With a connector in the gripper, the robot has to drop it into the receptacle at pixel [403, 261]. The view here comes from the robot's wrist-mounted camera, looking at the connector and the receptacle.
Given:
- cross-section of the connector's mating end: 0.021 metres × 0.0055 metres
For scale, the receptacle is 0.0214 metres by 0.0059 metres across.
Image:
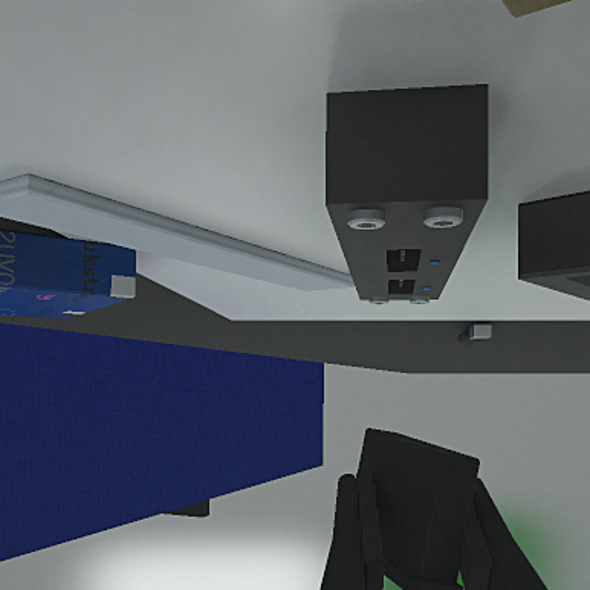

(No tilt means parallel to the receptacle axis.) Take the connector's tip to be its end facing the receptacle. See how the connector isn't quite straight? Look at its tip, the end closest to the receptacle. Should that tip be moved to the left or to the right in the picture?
Left
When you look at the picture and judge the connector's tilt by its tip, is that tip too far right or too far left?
The tip is too far right.
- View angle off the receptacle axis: 79 degrees
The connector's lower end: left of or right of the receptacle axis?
Right
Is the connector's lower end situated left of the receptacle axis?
No
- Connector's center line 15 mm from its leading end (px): (396, 552)
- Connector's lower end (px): (417, 441)
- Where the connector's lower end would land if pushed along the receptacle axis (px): (418, 211)
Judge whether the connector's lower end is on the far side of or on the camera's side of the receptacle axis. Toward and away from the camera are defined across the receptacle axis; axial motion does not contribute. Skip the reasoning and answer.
Camera's side
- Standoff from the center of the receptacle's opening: 30.9 mm
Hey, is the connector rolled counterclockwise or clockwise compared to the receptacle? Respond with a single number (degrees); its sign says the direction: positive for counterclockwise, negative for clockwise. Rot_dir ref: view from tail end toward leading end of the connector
-29
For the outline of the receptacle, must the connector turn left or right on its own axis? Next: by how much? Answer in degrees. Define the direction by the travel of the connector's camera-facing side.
Left, 29 degrees
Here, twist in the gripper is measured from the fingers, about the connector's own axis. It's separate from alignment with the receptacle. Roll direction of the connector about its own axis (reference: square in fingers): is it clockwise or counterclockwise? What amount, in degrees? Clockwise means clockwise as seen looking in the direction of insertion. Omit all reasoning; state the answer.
Clockwise, 22 degrees
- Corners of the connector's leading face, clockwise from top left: (364, 427), (397, 432), (482, 459), (443, 453)
